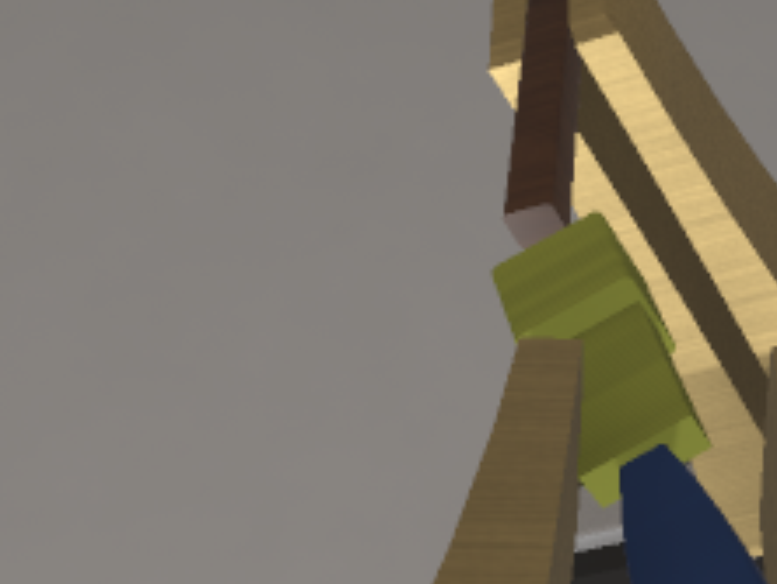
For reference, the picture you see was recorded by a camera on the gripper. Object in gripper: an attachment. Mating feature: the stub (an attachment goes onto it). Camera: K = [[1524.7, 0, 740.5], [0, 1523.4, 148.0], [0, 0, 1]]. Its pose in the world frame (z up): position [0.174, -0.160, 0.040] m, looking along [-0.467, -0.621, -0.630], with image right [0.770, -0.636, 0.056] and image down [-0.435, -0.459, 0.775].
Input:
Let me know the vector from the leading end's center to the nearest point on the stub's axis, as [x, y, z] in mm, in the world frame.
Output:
[-2.7, 2.2, -0.1]

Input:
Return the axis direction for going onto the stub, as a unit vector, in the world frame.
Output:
[-0.06, -0.12, -0.99]

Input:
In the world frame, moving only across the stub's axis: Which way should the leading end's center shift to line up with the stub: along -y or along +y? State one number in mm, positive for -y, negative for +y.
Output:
-2

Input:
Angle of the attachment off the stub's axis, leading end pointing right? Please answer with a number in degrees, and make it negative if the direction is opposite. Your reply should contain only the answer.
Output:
-18

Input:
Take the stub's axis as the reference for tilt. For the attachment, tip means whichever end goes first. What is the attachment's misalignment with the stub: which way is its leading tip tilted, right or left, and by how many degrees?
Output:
Left, 18 degrees

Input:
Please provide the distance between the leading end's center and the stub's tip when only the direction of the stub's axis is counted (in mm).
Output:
6

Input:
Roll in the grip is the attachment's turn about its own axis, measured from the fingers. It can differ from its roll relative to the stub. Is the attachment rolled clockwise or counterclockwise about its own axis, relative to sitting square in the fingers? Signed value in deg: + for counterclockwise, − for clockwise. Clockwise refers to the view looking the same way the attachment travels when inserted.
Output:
25

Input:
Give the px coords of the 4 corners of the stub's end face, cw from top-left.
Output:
[500, 216], [550, 202], [572, 238], [522, 250]

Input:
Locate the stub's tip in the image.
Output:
[536, 227]

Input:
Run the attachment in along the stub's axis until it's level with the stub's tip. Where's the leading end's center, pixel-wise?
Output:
[572, 225]

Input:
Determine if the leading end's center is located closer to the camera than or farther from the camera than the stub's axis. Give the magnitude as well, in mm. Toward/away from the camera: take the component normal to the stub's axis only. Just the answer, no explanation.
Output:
1 mm closer

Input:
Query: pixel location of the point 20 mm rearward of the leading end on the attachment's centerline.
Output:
[632, 428]

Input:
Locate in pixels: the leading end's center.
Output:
[569, 275]

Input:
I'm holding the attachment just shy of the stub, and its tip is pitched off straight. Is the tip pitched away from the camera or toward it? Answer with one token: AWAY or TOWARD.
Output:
AWAY

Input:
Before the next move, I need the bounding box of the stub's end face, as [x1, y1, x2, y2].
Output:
[500, 202, 572, 250]

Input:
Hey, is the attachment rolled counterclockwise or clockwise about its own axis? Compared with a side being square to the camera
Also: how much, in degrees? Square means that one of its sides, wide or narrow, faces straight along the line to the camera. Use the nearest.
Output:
9° counterclockwise

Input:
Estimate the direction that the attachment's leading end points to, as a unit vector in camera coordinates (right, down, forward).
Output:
[-0.35, -0.57, 0.74]
